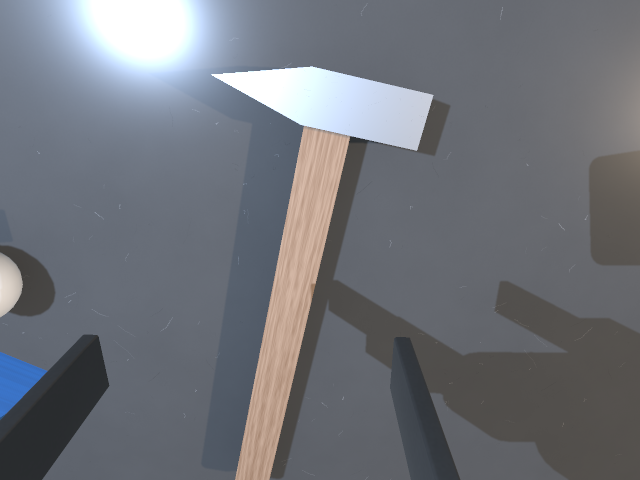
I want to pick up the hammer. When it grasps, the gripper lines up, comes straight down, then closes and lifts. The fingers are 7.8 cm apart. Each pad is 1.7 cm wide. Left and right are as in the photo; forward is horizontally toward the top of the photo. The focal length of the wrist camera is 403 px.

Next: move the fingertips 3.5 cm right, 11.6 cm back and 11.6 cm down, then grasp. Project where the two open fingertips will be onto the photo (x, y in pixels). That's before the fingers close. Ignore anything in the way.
(284, 395) and (405, 396)

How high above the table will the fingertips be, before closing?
0.9 cm

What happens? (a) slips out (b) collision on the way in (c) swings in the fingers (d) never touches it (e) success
b

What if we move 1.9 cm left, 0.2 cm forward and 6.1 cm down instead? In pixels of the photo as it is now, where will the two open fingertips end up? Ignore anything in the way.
(132, 261) and (321, 262)

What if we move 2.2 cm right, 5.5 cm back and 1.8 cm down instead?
(219, 456) and (435, 458)

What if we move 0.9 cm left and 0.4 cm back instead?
(77, 371) and (359, 373)

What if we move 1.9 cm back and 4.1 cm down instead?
(168, 333) and (370, 334)

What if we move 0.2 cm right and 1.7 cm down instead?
(139, 325) and (388, 326)

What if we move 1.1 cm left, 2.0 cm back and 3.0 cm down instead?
(129, 353) and (344, 355)

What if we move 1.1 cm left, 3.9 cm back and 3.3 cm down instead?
(139, 391) and (342, 392)

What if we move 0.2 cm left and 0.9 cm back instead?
(106, 386) and (384, 388)
